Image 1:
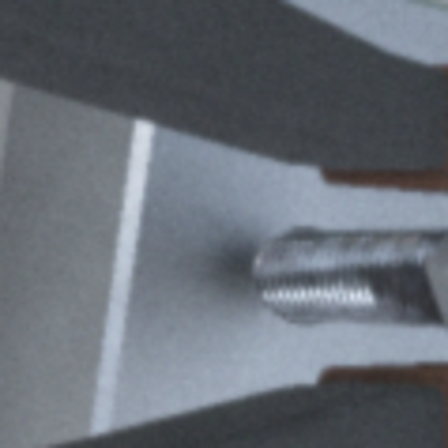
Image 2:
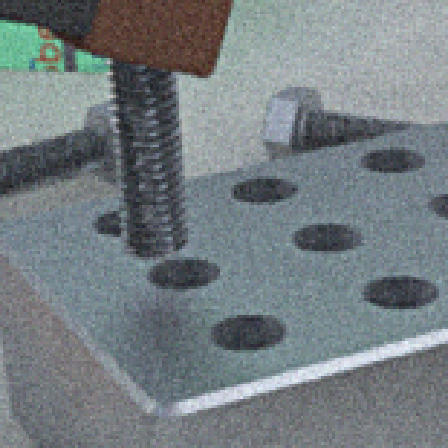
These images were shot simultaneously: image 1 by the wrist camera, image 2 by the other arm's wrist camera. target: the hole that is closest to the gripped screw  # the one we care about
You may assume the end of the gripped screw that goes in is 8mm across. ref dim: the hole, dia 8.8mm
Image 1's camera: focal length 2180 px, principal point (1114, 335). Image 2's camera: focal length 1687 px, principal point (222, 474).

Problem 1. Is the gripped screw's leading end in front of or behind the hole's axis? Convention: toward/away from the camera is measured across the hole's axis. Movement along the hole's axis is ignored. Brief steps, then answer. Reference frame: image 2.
Image 2: tip at (155, 247), hole at (183, 273)
Image 1: tip at (294, 275), hole at (306, 275)
Let g be the gap along the axis, d the offset away from image 2's camera, and s the offset to the right in image 2
s ≈ -3.0 mm
In image 2 it looks 3.2 mm out along the axis: 0.9 g + 0.43 d = 3.2
In image 1 it looks 0.0 mm across the axis (down is positive): -0.87 d + 0.5 s = 0.0
Solving: g = 4.4 mm, d = -1.7 mm
Answer: In front
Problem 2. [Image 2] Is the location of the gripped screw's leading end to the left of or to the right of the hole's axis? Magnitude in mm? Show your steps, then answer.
Tip at (155, 247), hole at (183, 273)
Gap along the axis ≈ 4.4 mm
Pushed straight in, it lands at (158, 281)
Its miss has a component of 25.4 px to the left
Scale that way ≈ 8.45 px/mm
Offset = 25.4 / 8.45 = 3.0 mm
Answer: Left, 3.0 mm
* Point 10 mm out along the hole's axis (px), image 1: (366, 276)
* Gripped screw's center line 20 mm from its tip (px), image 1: (421, 277)
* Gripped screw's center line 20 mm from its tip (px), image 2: (143, 81)
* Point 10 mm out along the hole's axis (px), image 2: (178, 195)
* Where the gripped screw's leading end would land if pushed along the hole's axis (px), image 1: (268, 275)
